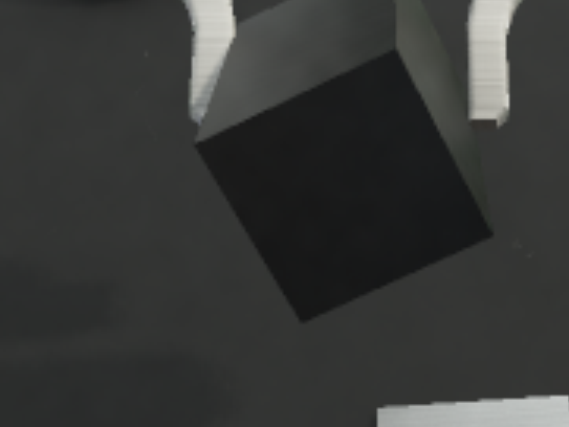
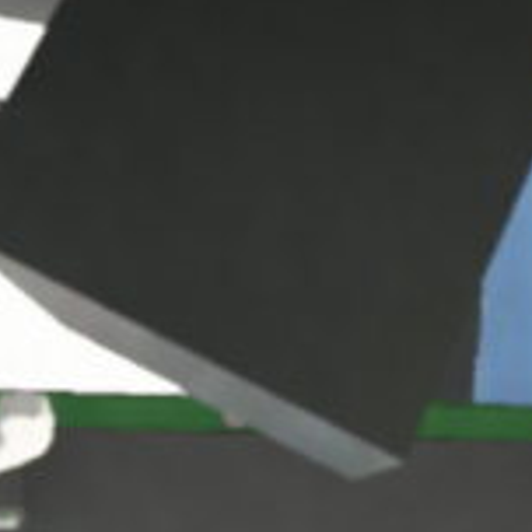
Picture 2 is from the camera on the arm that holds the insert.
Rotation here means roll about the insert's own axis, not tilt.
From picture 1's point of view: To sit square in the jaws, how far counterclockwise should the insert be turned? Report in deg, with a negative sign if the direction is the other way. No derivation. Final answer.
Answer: -27

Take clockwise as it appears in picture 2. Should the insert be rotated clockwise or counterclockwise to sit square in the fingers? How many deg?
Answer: Counterclockwise, 27°
